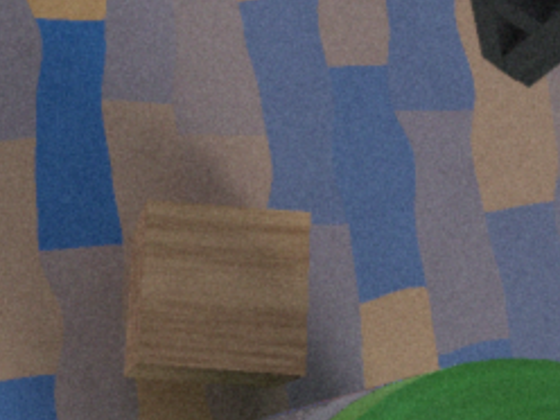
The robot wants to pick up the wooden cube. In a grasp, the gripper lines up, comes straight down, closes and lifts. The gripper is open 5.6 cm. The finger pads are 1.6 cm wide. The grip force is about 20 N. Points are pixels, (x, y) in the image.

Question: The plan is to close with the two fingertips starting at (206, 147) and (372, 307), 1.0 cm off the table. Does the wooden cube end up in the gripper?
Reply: No.
